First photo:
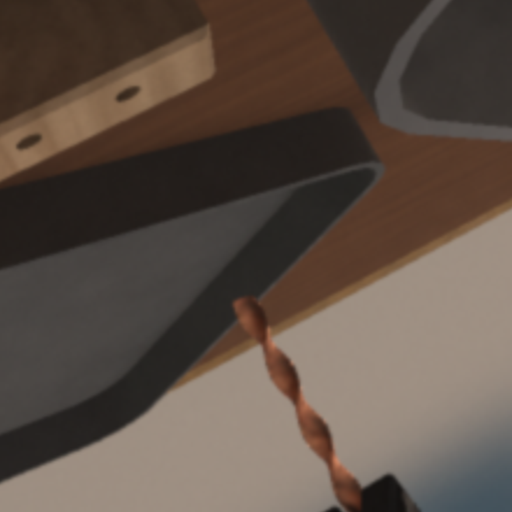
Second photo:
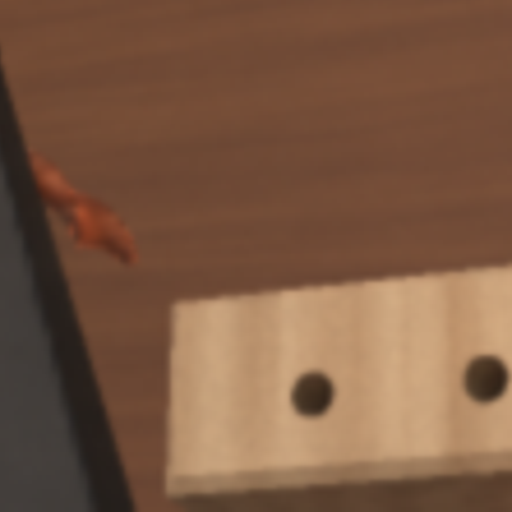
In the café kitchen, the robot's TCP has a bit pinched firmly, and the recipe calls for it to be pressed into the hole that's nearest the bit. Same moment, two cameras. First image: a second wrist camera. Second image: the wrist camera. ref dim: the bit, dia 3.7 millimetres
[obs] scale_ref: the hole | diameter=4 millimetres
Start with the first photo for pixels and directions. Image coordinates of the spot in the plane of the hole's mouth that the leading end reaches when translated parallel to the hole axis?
(128, 93)
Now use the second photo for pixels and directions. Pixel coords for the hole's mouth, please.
(312, 394)
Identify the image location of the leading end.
(121, 249)
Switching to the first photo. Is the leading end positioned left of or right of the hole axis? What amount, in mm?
0.0 mm
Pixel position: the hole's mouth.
(128, 93)
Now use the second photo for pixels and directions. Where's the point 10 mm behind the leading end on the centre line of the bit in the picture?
(58, 200)
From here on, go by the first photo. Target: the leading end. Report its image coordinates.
(242, 299)
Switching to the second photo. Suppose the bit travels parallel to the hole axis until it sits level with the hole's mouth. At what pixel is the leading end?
(312, 394)
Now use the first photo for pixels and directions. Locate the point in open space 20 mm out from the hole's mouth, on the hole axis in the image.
(192, 210)
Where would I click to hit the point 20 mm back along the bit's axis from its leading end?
(312, 426)
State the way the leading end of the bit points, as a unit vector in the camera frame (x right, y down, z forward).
[-0.50, -0.84, 0.21]
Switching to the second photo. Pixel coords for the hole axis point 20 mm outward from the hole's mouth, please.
(207, 314)
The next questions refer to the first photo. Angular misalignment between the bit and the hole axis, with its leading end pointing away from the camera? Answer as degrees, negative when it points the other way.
0
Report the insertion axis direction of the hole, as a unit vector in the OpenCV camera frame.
[-0.50, -0.84, 0.22]
